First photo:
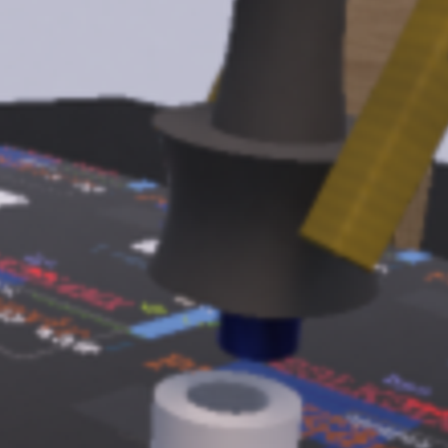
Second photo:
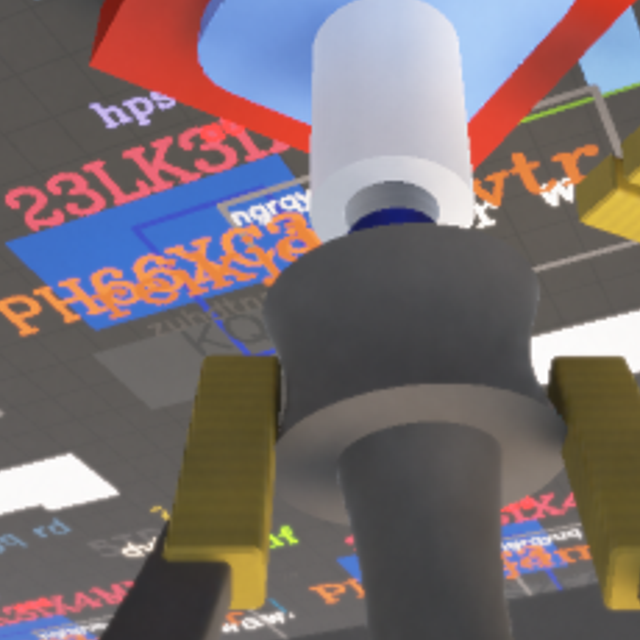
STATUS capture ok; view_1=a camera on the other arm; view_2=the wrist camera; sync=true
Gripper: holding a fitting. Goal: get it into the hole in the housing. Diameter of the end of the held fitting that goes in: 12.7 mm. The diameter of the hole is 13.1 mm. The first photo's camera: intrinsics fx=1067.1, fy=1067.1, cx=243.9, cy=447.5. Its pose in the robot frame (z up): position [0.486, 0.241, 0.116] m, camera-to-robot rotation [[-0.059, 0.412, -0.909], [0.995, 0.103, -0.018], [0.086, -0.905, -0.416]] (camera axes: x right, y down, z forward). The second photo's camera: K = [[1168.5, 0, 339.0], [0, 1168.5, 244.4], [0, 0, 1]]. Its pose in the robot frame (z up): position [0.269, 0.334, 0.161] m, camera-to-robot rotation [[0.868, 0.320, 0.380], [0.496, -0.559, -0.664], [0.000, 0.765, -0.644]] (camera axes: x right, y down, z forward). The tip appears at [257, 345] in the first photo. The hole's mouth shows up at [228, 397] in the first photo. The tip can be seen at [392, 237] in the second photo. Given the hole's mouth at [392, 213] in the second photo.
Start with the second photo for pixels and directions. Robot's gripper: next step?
Tilt the fitting's rear end 4° to the left and 2° toward the viewer, pivoting on its tip. Move the fitting 4.3 mm away from the viewer. Then push it straight in.
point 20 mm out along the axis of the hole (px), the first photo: [239, 269]
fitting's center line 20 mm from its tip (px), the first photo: [269, 216]
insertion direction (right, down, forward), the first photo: [-0.09, 0.91, 0.42]
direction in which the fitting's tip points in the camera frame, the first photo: [-0.08, 0.87, 0.48]
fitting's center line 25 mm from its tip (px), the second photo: [412, 405]
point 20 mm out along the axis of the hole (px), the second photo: [396, 332]
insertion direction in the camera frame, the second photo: [0.00, -0.76, 0.64]
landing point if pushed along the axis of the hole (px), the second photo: [390, 192]
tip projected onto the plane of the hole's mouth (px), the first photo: [252, 394]
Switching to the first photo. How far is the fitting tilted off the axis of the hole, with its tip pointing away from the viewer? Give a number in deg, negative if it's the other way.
+4
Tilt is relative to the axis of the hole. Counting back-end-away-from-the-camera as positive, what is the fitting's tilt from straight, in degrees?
-4 degrees
